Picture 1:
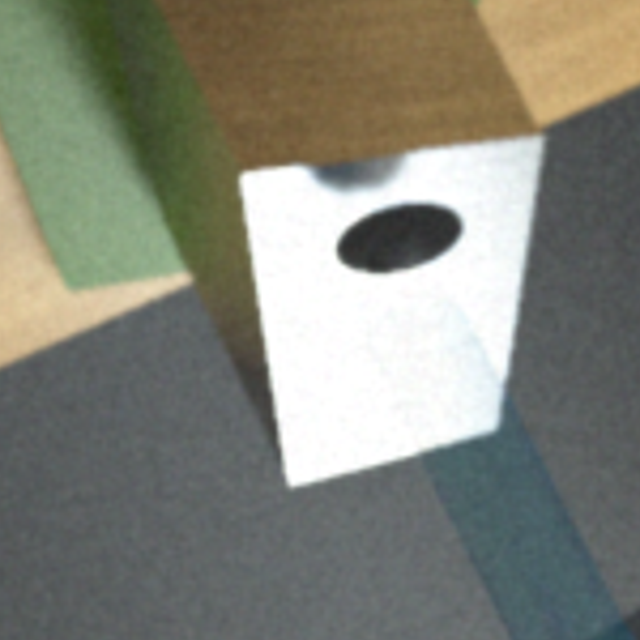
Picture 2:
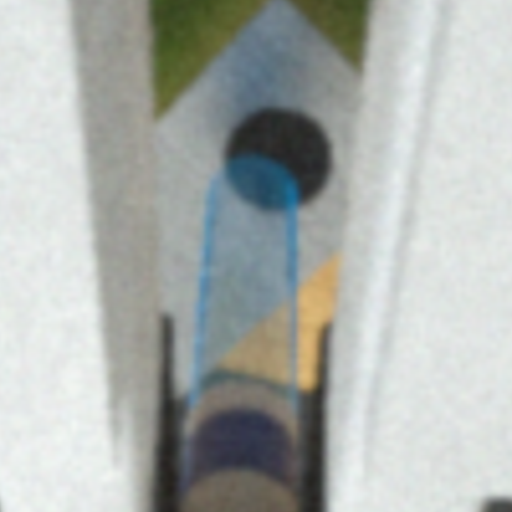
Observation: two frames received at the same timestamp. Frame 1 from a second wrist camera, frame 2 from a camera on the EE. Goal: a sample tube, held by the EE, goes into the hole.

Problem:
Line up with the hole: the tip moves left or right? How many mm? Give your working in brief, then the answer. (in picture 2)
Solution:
Tip at [252, 195], hole at [278, 161]
Gap along the axis ≈ 9.4 mm
Pushed straight in, it lands at [253, 160]
Its miss has a component of 24.6 px left
Scale that way ≈ 7.65 px/mm
Offset = 24.6 / 7.65 = 3.2 mm
Answer: right, 3.2 mm
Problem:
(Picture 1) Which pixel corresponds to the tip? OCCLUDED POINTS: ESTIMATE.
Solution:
[413, 323]
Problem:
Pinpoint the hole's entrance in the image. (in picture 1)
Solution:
[400, 239]
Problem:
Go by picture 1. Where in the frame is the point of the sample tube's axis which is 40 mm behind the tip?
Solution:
[567, 629]
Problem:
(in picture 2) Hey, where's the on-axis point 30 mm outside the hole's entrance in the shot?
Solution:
[276, 283]
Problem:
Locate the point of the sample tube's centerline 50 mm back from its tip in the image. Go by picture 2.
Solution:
[242, 434]
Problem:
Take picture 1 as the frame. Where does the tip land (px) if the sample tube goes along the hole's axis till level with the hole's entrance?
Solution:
[378, 254]
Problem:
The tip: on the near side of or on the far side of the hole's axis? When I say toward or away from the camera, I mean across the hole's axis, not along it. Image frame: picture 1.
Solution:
far side
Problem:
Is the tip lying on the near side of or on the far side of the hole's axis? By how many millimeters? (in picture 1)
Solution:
far side, 1.5 mm
